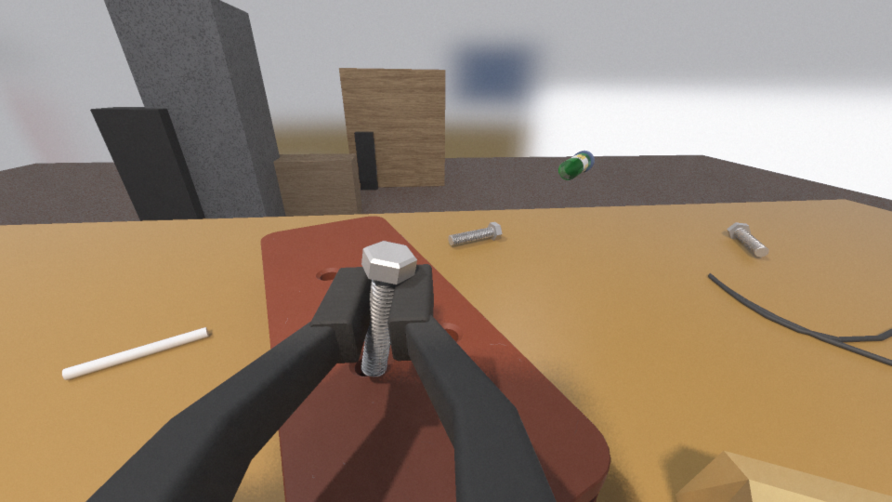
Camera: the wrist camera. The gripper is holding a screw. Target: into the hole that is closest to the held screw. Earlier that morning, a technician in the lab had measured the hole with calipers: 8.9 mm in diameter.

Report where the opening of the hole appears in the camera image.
(367, 362)
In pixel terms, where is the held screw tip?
(374, 368)
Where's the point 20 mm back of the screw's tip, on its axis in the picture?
(381, 317)
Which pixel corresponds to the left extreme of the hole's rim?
(354, 365)
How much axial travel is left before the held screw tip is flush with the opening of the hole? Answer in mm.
3 mm
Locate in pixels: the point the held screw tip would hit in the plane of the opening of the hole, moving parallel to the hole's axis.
(374, 373)
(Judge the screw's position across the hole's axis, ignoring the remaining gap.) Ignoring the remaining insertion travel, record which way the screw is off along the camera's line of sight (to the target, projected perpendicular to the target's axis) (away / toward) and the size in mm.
Toward, 5 mm
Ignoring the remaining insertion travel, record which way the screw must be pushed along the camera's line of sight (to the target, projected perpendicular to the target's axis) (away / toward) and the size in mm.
Away, 5 mm
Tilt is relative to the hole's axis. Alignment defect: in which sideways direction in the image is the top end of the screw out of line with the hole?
Right
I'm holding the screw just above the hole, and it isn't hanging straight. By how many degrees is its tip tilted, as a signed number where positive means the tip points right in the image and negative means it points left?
-10.7°
